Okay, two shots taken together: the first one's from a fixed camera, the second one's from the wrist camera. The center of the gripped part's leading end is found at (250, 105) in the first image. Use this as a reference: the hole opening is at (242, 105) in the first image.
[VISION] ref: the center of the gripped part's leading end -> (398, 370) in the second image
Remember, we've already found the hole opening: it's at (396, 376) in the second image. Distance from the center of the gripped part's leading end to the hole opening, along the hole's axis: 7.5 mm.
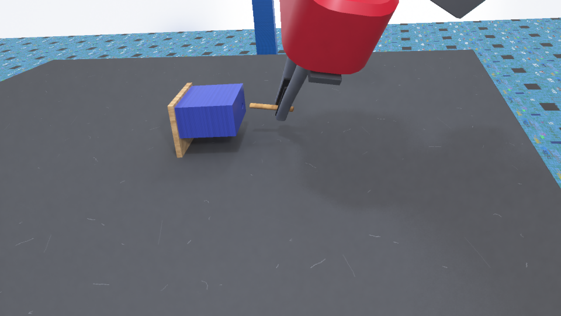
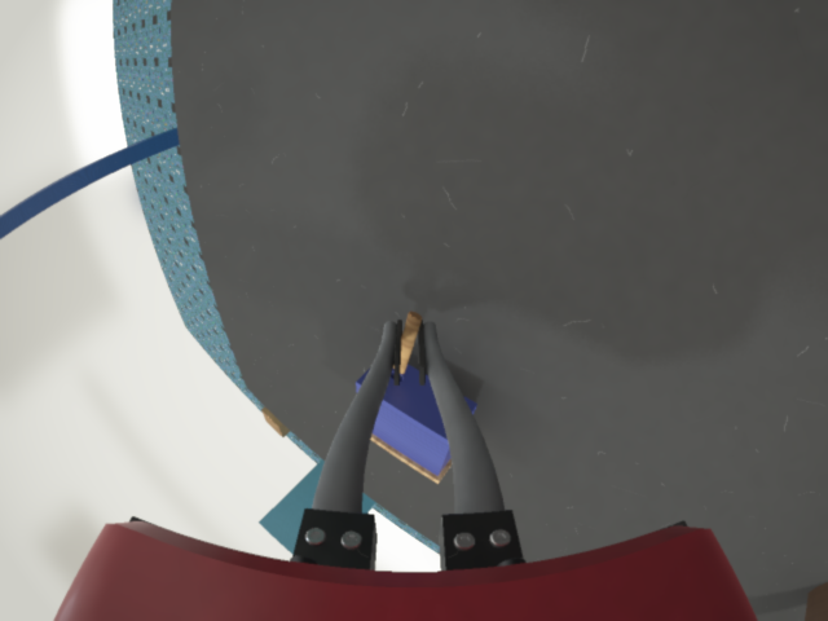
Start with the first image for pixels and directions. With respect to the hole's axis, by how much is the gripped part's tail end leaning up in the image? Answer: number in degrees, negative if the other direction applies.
-7
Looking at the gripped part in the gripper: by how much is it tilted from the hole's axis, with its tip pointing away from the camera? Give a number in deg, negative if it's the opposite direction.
+4
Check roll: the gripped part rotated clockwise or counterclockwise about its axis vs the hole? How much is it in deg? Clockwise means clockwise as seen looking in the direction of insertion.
Unclear from this view: somewhere between 2 degrees counterclockwise and 30 degrees counterclockwise. I'd look again from closer, or from another side.
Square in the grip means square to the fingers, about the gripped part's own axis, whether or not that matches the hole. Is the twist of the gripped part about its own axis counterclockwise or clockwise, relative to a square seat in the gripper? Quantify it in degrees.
Hard to tell from this view: probably between 43 degrees clockwise and 16 degrees clockwise. A closer look or another angle would help.
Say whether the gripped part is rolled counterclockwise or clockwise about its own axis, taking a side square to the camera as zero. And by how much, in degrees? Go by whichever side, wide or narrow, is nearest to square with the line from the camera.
Unclear from this view: somewhere between 2 degrees clockwise and 60 degrees counterclockwise. I'd look again from closer, or from another side.
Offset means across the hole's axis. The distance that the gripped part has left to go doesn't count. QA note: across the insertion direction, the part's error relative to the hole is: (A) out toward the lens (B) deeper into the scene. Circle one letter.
A
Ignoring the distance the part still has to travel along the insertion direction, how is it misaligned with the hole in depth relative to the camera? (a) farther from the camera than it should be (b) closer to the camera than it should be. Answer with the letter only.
b
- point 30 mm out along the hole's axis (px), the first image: (274, 104)
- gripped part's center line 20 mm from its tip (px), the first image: (271, 107)
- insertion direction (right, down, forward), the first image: [-0.99, 0.03, 0.10]
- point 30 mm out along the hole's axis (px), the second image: (399, 340)
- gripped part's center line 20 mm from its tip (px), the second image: (406, 345)
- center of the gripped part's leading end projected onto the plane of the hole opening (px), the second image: (398, 378)
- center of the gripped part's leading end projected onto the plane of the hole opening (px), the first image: (242, 105)
